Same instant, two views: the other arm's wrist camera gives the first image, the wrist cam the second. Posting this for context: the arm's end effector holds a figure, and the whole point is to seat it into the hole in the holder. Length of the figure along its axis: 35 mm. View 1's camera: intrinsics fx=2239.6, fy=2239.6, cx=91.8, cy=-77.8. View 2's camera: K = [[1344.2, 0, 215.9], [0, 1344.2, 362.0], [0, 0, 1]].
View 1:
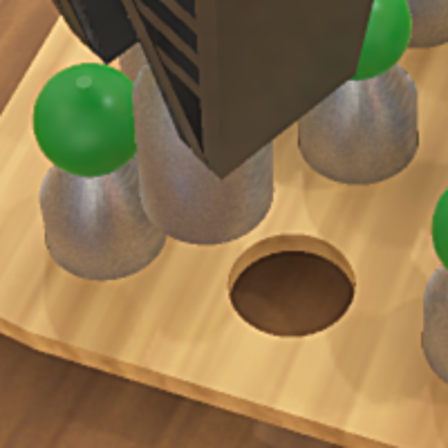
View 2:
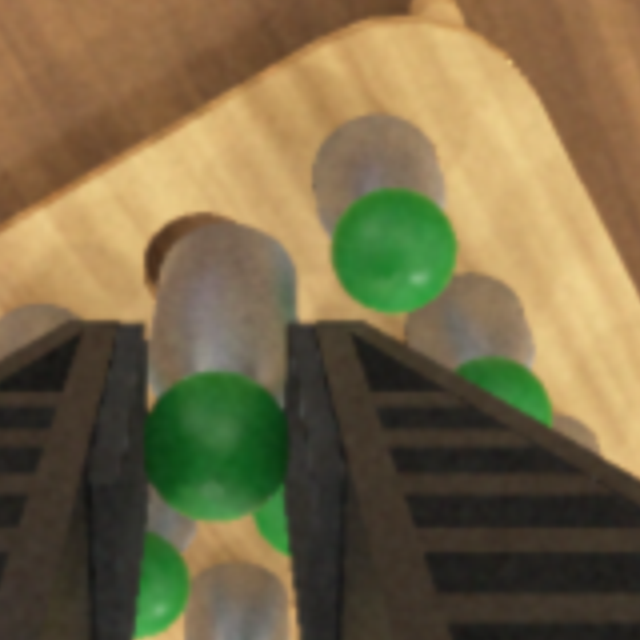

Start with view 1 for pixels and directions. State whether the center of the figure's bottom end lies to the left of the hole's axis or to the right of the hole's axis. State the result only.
left
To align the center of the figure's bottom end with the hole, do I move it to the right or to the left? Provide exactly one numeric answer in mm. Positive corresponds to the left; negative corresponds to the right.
-8.3
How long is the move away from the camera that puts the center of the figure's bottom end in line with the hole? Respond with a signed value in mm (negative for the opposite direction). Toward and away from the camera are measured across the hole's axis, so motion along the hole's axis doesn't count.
2.0
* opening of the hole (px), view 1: (291, 284)
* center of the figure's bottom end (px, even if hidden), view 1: (207, 194)
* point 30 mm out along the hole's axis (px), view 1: (280, 105)
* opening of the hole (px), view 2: (203, 268)
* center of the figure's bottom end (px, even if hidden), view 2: (228, 283)
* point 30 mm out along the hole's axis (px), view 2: (197, 407)
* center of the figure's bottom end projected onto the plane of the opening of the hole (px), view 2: (229, 205)
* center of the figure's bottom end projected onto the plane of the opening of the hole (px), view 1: (218, 304)
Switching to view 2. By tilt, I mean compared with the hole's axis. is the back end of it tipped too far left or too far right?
left
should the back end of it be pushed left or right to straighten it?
right
